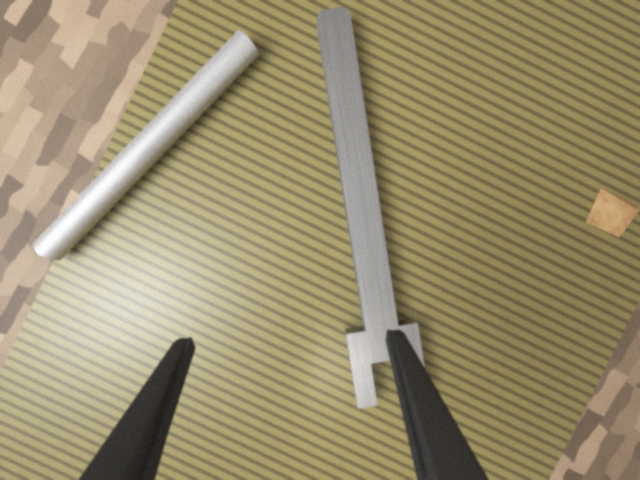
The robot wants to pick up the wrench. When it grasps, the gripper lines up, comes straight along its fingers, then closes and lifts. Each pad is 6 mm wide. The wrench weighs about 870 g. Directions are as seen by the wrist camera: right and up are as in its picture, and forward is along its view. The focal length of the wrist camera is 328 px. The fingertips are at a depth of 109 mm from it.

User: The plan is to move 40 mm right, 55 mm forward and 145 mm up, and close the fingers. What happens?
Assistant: The fingers miss it, and close on air.

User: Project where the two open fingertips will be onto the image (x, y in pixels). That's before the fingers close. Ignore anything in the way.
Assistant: [317, 17] and [444, 13]

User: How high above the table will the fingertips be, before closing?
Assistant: 85 mm

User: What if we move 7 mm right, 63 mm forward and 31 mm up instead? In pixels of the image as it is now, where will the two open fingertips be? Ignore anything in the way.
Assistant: [253, 245] and [375, 241]

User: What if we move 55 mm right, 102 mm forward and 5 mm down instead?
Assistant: [339, 300] and [438, 296]

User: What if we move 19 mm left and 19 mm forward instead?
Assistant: [164, 326] and [327, 320]

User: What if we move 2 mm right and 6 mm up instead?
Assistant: [201, 323] and [393, 315]

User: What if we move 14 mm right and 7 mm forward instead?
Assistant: [241, 335] and [421, 328]

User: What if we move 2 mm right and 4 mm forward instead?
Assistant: [203, 338] and [387, 331]

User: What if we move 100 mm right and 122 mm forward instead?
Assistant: [402, 288] and [492, 284]

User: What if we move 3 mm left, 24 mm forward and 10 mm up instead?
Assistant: [210, 299] and [368, 293]
